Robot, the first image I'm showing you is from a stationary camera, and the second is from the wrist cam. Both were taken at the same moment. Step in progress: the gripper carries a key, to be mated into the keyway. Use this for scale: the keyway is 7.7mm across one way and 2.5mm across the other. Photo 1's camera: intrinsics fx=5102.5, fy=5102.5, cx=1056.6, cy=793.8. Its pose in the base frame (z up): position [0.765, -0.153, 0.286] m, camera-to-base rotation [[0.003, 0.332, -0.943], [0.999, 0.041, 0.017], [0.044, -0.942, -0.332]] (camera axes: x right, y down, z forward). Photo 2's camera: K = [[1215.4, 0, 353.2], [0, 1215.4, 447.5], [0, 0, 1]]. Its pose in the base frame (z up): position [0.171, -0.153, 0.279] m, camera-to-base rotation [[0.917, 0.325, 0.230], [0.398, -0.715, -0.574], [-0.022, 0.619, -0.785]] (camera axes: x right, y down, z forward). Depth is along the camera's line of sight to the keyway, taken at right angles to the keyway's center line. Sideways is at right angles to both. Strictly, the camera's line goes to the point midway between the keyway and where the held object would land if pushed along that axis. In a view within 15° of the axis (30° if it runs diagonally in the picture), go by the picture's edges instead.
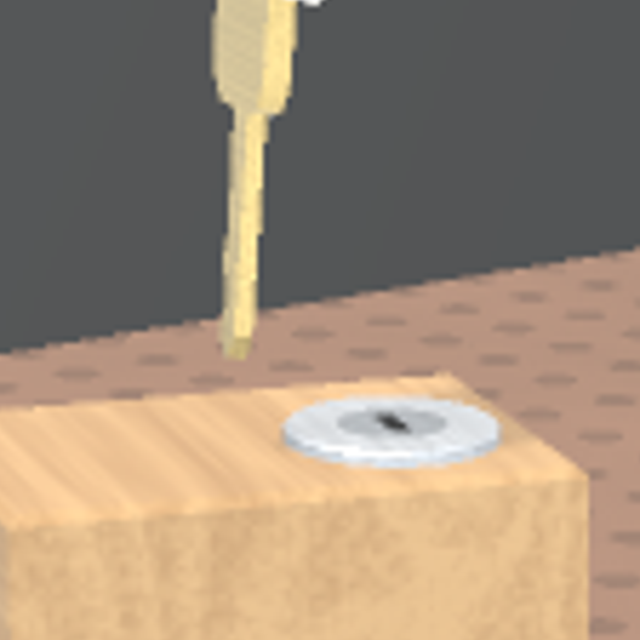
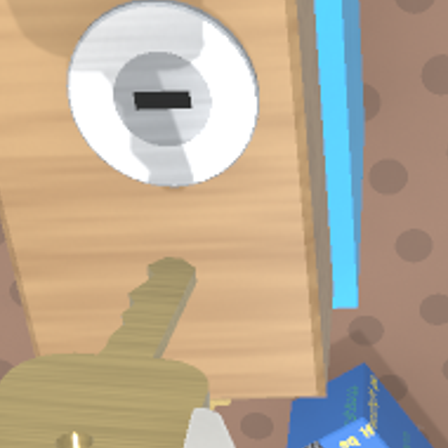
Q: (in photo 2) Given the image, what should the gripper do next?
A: Swing the key's tail end 5.7° to the right and 3.3° further from the camera, pivoting on its tip. Roll it 3.7° anticlockwise, as seen from its tail end. Move the key 8.2 mm to the left and 18.0 mm nearer to the camera. Then slide it straight in.
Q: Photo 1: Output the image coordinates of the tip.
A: [233, 356]
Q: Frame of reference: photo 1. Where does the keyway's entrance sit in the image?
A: [392, 423]
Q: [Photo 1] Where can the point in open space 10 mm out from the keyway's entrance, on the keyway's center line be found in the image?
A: [392, 342]
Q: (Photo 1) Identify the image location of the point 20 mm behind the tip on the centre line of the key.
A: [244, 188]
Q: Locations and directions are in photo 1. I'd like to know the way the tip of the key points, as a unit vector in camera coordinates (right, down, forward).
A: [-0.10, 0.97, 0.23]
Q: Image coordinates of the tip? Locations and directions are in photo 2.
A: [174, 264]
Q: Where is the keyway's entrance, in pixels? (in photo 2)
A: [162, 100]
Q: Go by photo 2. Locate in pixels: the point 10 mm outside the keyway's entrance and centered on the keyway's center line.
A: [151, 130]
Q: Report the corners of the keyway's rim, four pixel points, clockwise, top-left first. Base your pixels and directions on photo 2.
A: [132, 92], [189, 90], [192, 108], [135, 110]
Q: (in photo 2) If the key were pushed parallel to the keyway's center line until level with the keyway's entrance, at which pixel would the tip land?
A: [183, 231]
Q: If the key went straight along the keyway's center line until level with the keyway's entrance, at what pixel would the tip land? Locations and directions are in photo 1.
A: [234, 437]
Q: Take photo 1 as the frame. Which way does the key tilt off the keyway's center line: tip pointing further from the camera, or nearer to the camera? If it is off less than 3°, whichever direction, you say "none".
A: nearer
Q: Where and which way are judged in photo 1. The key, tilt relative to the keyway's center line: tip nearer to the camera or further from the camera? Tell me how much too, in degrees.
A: 5.4° nearer
